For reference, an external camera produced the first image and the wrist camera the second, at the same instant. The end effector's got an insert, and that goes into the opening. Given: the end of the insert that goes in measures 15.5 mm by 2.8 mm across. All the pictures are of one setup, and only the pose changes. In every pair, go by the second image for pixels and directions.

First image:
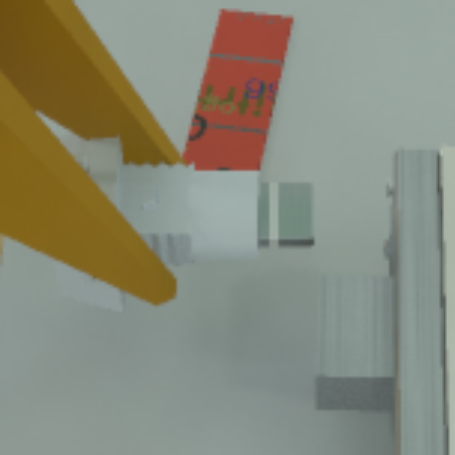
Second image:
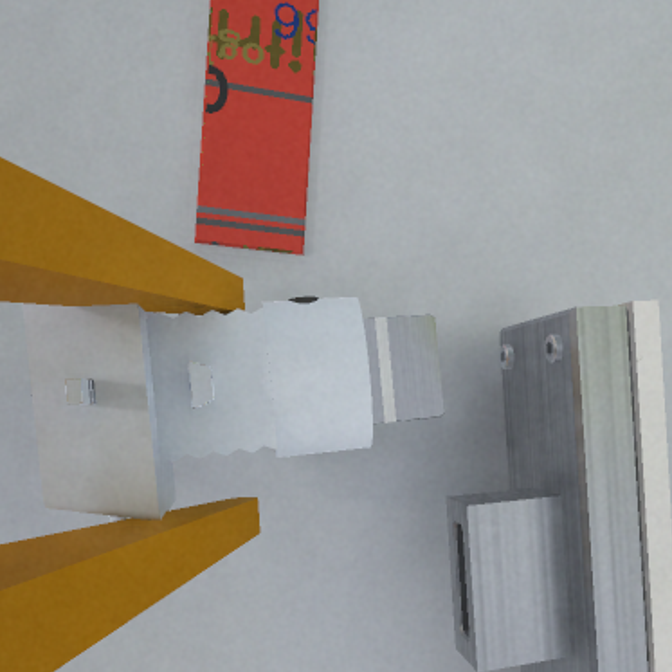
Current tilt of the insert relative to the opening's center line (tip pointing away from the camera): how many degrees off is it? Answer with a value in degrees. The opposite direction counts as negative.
0
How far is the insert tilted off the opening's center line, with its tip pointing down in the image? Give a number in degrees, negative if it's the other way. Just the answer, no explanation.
-2
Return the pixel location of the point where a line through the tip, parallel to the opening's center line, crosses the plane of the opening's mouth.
(447, 365)
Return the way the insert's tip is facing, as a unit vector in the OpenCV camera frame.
[0.95, -0.10, 0.30]
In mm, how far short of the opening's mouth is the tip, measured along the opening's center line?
1.6 mm

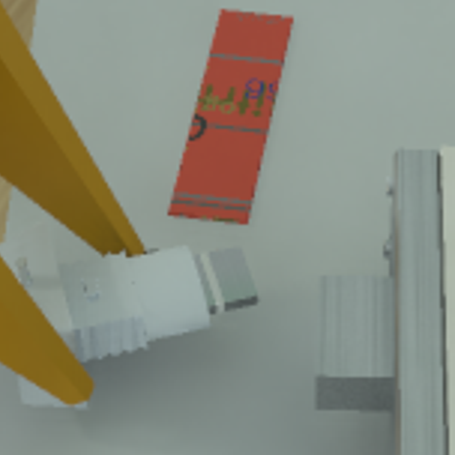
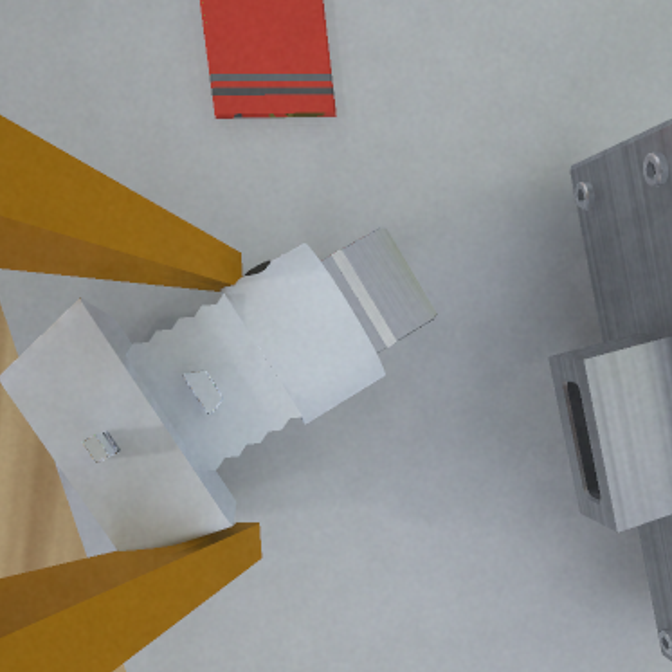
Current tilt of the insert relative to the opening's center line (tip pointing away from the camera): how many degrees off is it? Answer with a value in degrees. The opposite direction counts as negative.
-1
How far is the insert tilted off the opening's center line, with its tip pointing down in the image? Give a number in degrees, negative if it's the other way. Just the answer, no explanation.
-17
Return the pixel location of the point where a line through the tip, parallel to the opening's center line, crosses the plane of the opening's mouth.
(503, 252)
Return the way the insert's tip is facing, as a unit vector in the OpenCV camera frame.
[0.82, -0.53, 0.23]
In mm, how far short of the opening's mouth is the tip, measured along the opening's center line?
15.3 mm
